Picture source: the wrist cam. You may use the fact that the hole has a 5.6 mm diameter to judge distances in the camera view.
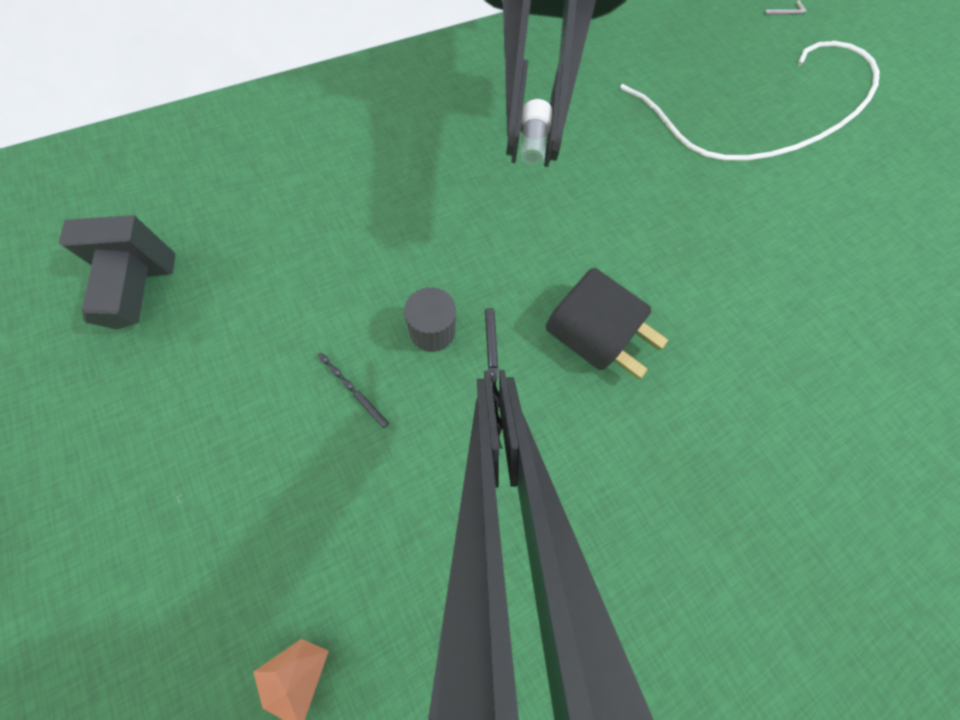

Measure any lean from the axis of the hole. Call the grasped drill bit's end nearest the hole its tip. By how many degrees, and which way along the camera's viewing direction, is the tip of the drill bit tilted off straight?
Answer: 5° away from the camera
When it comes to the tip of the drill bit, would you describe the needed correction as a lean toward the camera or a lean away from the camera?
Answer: Toward
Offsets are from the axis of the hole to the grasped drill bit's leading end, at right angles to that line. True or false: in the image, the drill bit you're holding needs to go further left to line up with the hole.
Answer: False
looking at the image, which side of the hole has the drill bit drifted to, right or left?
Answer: left
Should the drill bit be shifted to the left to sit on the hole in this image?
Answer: No
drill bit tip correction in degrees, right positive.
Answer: 10
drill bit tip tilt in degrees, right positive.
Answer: -10
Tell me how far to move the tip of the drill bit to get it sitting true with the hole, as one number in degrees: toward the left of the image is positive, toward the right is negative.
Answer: -10°
